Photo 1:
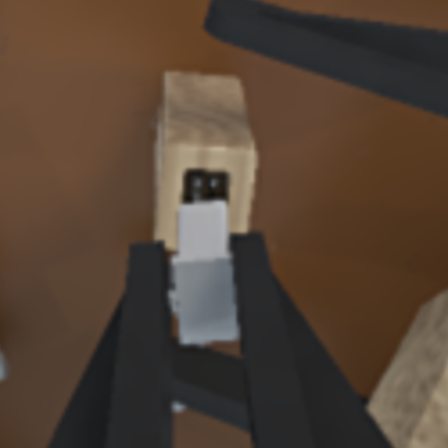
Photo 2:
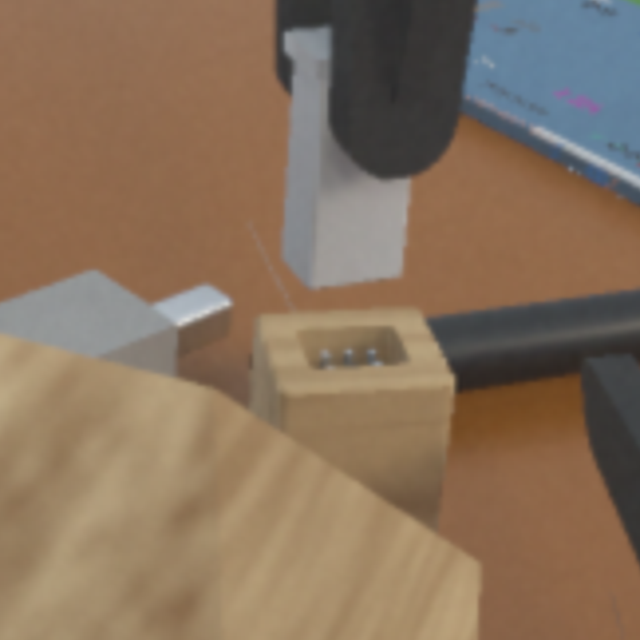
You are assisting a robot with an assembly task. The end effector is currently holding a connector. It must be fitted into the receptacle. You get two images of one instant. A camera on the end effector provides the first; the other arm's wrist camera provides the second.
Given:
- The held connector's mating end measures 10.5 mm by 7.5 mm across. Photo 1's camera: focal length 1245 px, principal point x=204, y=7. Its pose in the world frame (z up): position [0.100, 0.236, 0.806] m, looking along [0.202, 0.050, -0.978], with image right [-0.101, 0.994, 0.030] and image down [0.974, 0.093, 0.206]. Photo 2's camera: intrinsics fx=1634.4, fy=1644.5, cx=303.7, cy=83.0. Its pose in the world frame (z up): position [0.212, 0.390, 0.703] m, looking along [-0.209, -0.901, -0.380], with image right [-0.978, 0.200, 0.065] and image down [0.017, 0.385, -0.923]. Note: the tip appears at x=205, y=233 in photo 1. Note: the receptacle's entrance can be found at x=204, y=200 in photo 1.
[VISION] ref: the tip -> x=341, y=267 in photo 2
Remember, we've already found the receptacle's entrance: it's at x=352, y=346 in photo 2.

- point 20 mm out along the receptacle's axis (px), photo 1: x=208, y=249
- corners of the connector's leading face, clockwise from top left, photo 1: x=177, y=204, x=226, y=199, x=231, y=263, x=184, y=267
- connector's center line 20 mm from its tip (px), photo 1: x=205, y=287
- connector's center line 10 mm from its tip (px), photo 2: x=348, y=177
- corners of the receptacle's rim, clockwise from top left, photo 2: x=294, y=329, x=393, y=324, x=412, y=363, x=309, y=369
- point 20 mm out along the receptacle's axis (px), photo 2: x=368, y=171
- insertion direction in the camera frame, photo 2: [-0.07, 0.92, 0.38]
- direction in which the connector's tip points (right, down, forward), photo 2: [-0.06, 0.93, 0.35]
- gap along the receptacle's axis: 9.3 mm
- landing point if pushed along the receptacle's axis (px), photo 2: x=334, y=347
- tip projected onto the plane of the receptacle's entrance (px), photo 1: x=203, y=211
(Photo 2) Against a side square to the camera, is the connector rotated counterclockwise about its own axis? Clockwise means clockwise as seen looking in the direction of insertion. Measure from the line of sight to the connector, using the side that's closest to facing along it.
yes
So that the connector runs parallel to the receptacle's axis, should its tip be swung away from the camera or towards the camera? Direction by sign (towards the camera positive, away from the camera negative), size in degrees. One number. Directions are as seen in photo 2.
-2
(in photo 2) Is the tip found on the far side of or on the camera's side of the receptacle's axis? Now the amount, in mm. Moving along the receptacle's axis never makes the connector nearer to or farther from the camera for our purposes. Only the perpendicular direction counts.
camera's side, 0.5 mm
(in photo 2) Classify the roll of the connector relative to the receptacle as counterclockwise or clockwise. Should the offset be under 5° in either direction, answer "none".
counterclockwise
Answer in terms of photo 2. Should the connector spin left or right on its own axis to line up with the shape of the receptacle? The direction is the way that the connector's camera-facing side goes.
left
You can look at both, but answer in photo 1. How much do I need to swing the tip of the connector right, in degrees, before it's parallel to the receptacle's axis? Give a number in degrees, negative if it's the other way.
-1
